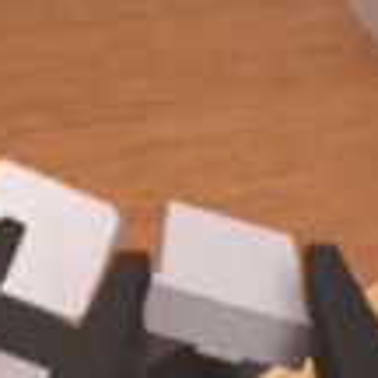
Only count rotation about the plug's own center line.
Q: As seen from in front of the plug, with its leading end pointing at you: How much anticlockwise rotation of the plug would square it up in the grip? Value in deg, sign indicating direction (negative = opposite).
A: -20
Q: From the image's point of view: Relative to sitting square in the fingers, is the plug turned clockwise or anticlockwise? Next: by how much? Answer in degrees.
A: Clockwise, 20°
